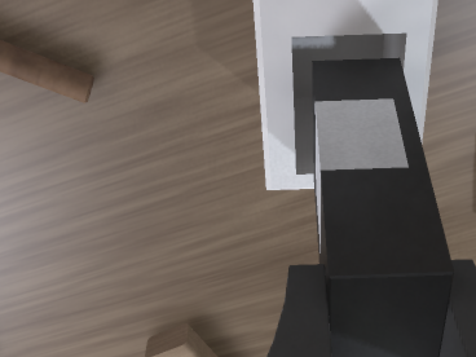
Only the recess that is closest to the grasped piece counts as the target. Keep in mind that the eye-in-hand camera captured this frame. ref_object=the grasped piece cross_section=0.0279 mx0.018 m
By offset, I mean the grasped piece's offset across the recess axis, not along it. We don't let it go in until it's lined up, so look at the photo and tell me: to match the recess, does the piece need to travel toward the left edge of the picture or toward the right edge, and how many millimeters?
Toward the left edge, 1.1 mm
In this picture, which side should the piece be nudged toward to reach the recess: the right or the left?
It should be nudged toward the left.
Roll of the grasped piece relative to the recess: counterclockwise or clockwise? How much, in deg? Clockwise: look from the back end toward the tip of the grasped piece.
0°
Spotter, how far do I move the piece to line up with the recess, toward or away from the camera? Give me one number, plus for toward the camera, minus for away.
+1.3 mm
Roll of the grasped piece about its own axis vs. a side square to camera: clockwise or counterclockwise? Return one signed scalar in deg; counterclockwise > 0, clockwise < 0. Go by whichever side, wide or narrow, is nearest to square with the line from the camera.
-9
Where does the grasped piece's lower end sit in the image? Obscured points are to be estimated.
(353, 119)
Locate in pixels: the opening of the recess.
(347, 109)
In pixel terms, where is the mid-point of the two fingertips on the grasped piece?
(378, 289)
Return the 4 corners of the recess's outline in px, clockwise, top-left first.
(291, 37), (406, 33), (395, 171), (296, 174)
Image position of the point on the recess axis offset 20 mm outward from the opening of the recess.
(353, 160)
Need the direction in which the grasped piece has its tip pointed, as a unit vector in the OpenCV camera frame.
[-0.03, -0.73, 0.69]
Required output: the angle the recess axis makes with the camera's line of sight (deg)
30
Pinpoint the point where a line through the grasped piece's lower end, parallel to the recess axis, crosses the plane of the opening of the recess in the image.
(353, 113)
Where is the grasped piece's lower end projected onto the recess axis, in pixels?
(347, 114)
